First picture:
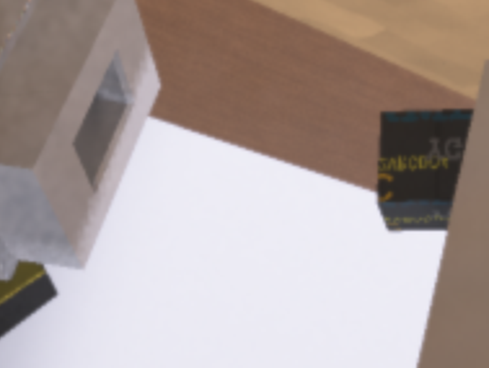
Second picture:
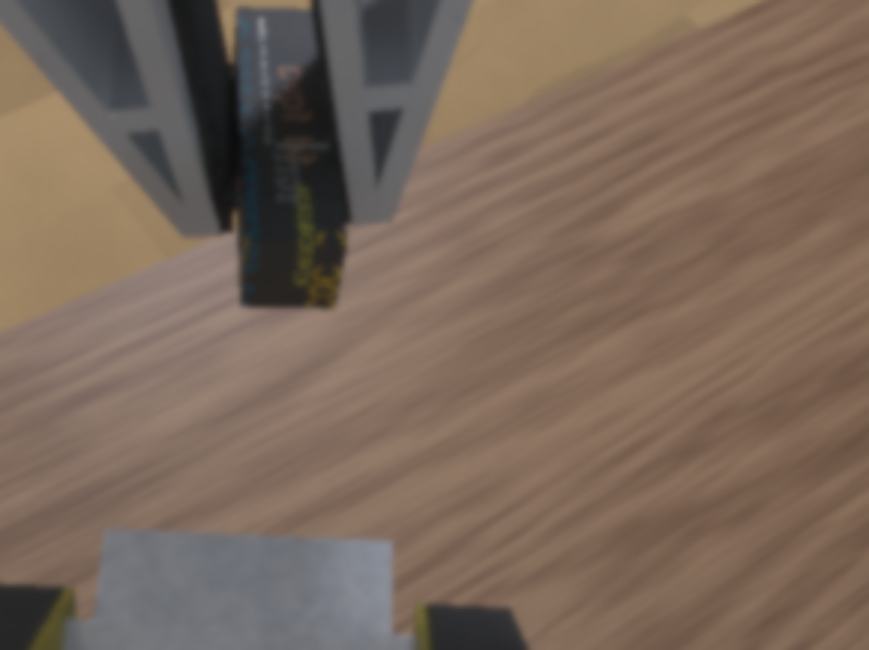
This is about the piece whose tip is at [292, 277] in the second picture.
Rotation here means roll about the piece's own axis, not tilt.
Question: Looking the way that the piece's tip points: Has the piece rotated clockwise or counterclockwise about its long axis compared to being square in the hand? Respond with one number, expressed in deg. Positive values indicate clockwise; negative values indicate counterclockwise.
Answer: -12
